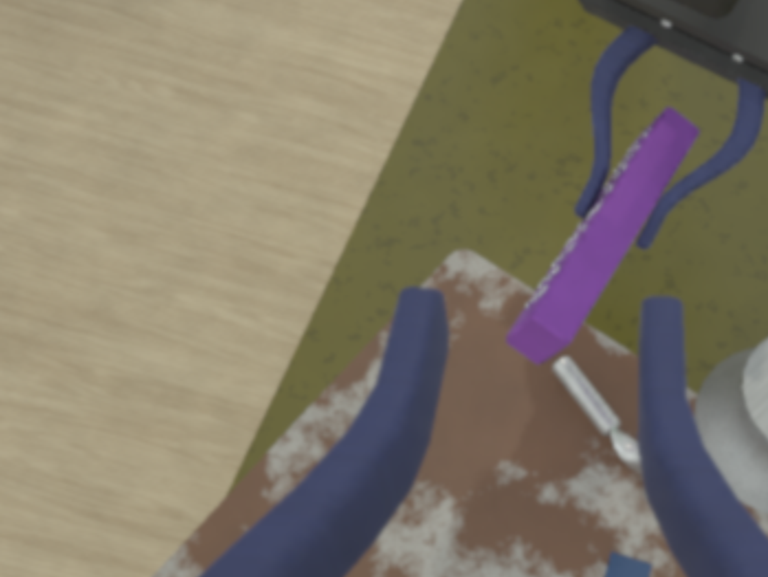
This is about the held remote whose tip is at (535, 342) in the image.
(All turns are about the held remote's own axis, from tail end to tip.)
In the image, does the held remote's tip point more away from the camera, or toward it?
toward
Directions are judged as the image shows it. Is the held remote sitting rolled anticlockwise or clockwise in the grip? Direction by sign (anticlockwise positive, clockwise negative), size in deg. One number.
-18
